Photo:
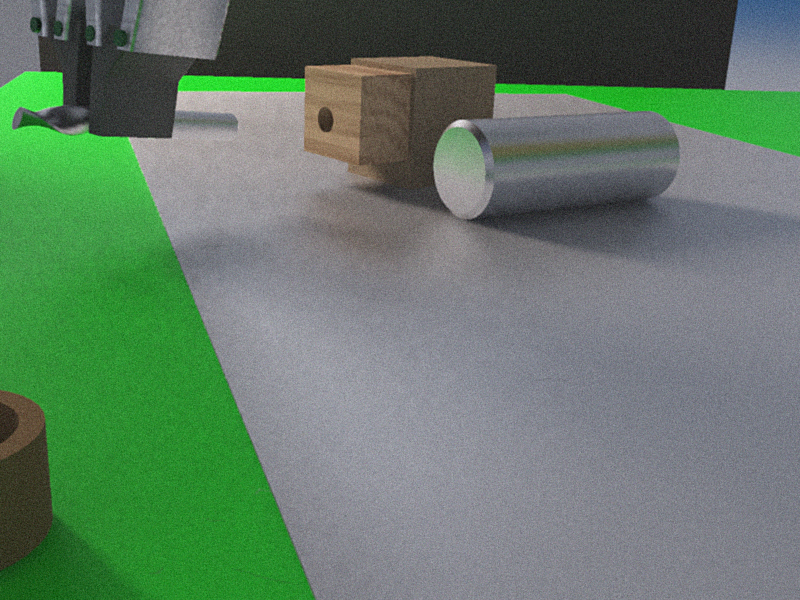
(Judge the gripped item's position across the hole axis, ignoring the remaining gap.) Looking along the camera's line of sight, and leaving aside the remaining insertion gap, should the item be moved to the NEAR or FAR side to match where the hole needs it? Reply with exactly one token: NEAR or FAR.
FAR
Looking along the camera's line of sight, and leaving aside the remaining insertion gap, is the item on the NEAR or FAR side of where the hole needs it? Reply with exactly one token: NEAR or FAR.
NEAR
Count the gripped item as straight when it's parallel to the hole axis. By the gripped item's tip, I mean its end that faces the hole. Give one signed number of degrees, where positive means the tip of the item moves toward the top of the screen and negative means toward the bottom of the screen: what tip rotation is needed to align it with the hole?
5
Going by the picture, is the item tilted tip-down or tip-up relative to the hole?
tip-down
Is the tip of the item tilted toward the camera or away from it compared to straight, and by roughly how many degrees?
Away from the camera, 5°
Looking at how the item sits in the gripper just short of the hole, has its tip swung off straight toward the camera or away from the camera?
Its tip has swung 5° away from the camera.
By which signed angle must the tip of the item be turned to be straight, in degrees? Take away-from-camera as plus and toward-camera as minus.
-5°
